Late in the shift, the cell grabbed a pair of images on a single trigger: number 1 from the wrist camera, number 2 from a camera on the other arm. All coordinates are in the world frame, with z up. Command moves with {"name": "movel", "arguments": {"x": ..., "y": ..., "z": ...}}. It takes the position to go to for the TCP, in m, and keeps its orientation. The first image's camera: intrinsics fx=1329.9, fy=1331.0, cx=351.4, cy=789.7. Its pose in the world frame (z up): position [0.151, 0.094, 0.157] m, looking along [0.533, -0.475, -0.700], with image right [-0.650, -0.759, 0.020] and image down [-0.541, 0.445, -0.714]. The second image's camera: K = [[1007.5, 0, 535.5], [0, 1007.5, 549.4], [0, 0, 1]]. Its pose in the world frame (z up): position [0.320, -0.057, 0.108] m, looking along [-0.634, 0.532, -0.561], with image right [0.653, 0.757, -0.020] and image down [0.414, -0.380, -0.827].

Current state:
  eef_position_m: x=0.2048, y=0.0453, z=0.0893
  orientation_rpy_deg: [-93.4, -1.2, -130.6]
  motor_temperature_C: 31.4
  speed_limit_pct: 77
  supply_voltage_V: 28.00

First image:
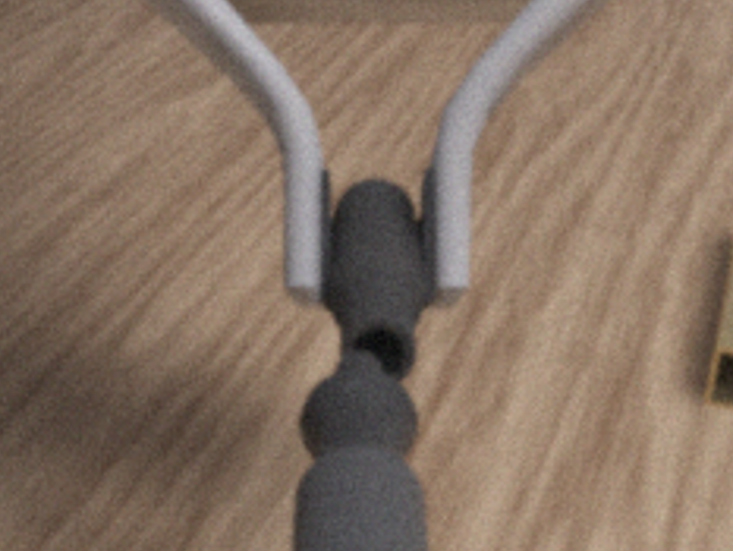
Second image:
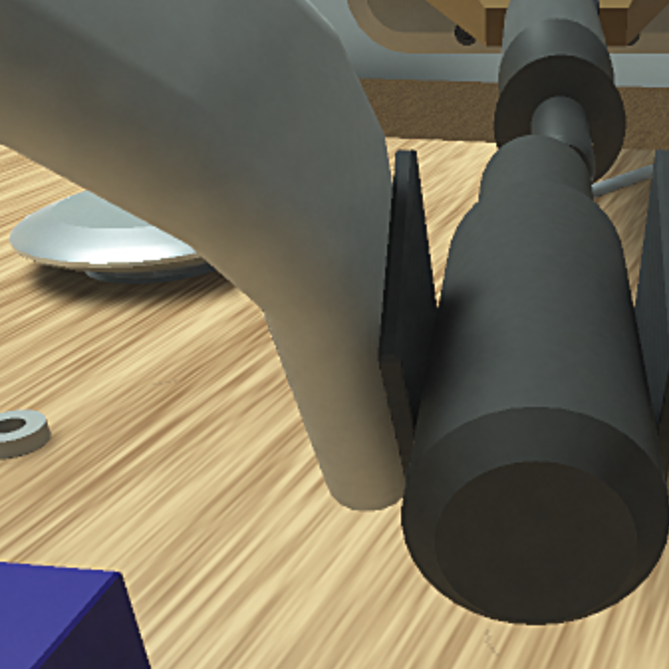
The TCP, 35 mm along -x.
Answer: {"name": "movel", "arguments": {"x": 0.1698, "y": 0.0453, "z": 0.0893}}
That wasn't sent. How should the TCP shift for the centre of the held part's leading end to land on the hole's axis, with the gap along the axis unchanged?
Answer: {"name": "movel", "arguments": {"x": 0.2033, "y": 0.0436, "z": 0.0893}}
